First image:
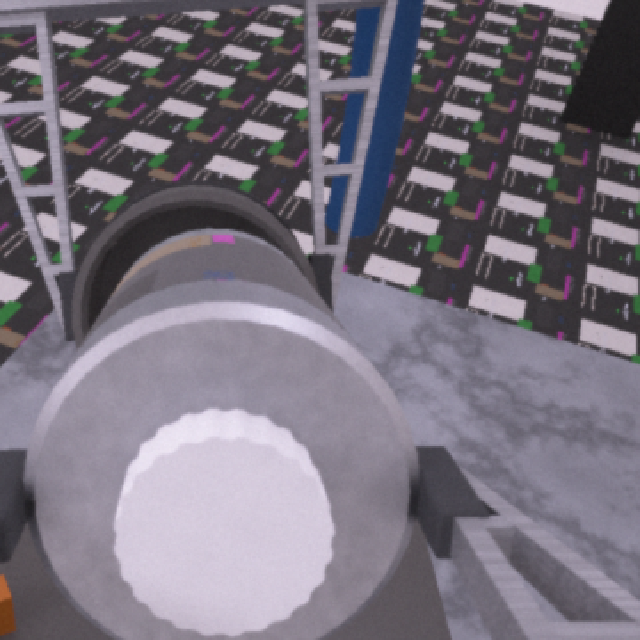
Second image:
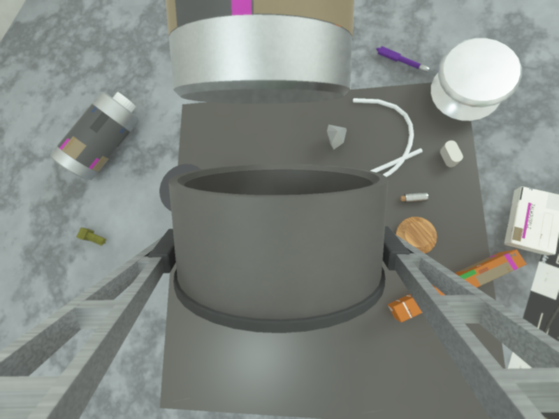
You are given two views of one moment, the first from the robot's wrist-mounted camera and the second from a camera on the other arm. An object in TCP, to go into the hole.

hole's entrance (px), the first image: [196, 319]
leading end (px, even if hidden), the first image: [214, 337]
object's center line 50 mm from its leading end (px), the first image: [216, 386]
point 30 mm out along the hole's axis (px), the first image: [195, 341]
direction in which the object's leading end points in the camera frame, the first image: [-0.01, -0.32, 0.95]
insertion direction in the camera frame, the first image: [-0.01, -0.32, 0.95]
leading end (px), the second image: [262, 98]
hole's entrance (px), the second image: [278, 175]
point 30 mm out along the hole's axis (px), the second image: [277, 89]
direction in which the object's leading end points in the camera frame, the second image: [0.01, 0.97, 0.25]
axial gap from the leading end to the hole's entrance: 27 mm
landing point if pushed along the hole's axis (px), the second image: [264, 175]
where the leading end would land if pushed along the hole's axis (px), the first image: [213, 317]

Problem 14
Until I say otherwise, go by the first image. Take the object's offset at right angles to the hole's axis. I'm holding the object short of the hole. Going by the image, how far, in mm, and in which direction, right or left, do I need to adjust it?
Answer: 5 mm, left

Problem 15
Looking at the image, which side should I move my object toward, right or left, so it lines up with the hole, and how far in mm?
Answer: Left, 5 mm

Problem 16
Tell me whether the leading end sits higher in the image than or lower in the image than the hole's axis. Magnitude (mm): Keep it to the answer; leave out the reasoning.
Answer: 0 mm

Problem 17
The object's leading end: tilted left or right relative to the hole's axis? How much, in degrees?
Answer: 0 deg

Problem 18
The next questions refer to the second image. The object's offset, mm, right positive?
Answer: -5 mm

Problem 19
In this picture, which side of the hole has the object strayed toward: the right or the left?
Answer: It has strayed toward the left.

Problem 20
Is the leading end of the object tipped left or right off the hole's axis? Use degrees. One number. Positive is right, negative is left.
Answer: 0

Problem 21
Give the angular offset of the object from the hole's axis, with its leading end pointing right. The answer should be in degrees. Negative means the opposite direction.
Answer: 0

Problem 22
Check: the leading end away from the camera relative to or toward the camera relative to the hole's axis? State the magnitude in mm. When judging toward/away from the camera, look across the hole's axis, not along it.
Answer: 0 mm

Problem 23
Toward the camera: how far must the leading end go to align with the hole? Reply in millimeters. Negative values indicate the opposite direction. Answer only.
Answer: 0
